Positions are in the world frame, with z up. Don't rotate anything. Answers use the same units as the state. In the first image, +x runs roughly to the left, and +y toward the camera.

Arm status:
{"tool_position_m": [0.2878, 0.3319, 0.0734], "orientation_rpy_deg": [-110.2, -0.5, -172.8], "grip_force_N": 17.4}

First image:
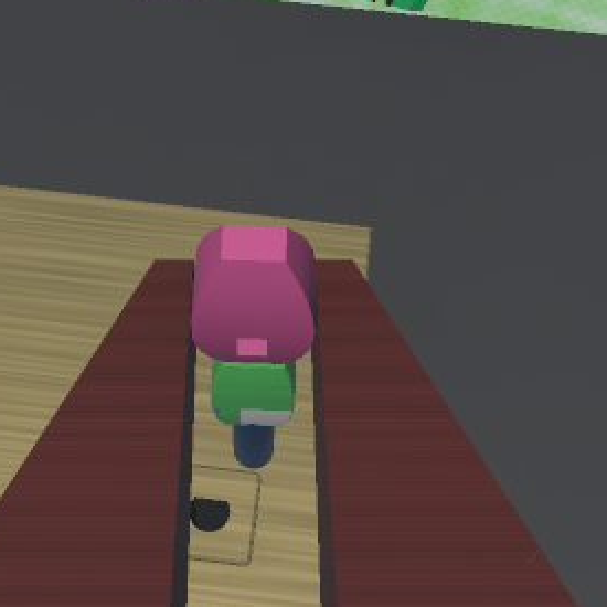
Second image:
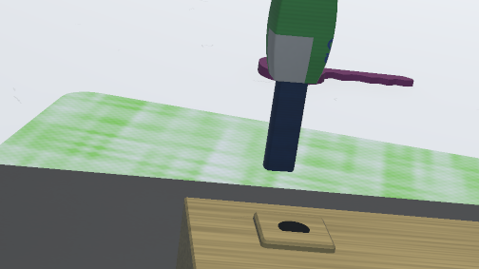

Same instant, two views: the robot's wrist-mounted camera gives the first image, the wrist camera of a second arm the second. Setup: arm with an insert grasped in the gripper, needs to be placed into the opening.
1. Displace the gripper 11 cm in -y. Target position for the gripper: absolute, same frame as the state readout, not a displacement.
[0.2878, 0.2219, 0.0734]
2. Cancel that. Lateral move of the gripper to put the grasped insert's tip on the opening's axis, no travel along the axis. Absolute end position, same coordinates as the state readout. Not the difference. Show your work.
Now at [0.2878, 0.3319, 0.0734]
Move by [0.0047, 0.0043, 0.0000]
x: 0.2878 + 0.0047 = 0.2925
y: 0.3319 + 0.0043 = 0.3362
z: 0.0734 + 0.0000 = 0.0734
Answer: [0.2925, 0.3362, 0.0734]
